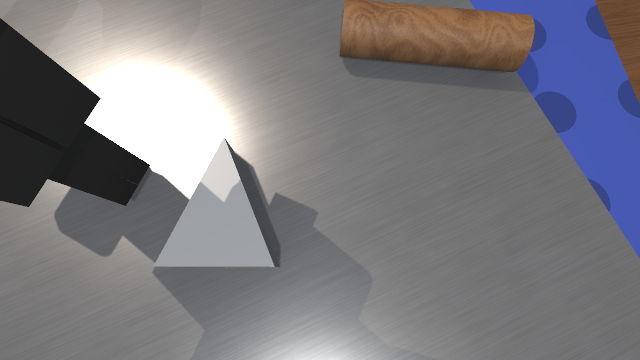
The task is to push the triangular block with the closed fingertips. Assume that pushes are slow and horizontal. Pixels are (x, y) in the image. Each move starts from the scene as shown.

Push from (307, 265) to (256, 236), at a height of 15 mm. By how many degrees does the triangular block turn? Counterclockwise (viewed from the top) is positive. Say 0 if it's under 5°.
-6

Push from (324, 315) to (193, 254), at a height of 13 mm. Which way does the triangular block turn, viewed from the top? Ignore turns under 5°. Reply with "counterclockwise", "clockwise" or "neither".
clockwise

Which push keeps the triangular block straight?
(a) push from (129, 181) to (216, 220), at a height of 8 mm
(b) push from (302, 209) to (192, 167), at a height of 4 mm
(a)

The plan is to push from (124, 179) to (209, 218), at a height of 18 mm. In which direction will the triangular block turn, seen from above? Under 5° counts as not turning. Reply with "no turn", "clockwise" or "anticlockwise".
no turn
